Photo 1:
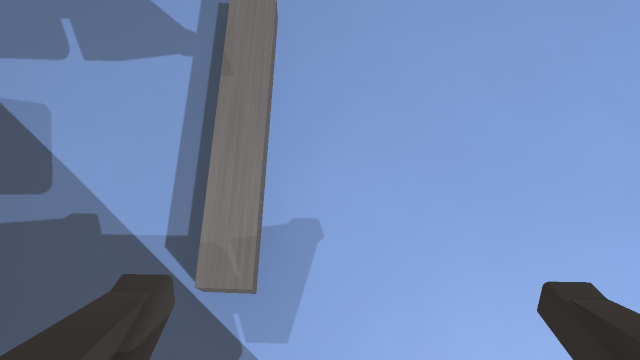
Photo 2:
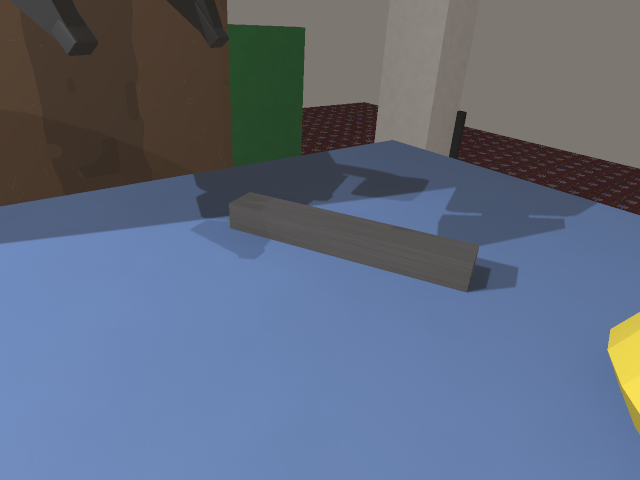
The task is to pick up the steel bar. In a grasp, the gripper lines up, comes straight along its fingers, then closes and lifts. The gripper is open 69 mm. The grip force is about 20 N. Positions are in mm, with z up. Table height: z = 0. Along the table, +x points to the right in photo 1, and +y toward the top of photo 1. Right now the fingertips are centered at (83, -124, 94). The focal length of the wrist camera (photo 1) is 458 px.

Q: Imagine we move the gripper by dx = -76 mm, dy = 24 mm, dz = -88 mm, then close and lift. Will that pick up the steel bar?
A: No

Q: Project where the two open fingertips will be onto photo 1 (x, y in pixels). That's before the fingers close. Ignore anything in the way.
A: (41, 248) and (223, 252)

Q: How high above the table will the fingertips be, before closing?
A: 6 mm

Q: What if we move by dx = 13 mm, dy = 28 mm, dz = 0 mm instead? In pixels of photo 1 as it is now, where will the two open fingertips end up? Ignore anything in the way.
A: (250, 151) and (576, 159)

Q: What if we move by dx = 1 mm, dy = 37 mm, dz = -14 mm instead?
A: (211, 142) and (492, 149)

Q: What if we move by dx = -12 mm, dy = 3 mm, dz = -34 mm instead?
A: (162, 290) and (428, 294)
